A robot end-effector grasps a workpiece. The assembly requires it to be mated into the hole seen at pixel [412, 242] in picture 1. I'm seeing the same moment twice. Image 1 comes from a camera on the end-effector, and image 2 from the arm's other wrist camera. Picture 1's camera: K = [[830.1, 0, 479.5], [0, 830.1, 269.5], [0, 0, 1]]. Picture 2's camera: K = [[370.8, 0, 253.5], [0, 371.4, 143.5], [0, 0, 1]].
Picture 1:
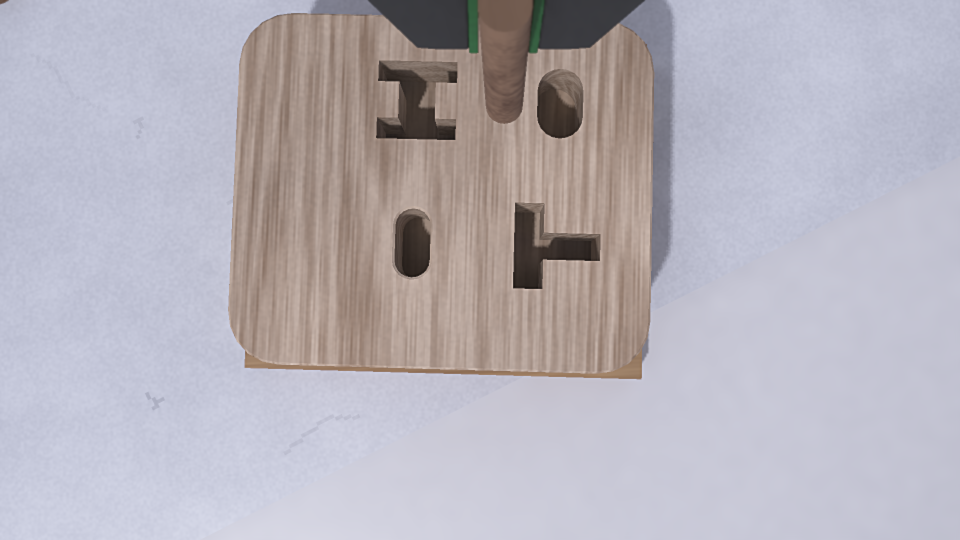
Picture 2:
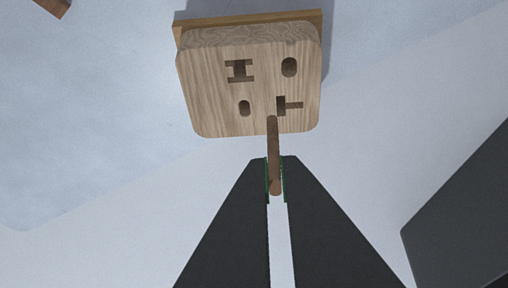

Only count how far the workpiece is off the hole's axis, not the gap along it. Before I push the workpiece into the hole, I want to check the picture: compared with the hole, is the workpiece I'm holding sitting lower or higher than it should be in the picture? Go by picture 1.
higher

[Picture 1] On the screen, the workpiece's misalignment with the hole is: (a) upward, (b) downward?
(a) upward

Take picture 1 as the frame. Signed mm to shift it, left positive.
13.4 mm

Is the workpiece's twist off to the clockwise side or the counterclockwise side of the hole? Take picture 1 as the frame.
counterclockwise

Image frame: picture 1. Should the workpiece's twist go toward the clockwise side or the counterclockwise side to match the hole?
clockwise

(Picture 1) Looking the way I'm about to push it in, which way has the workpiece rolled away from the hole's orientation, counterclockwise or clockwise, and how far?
Counterclockwise, 2°.
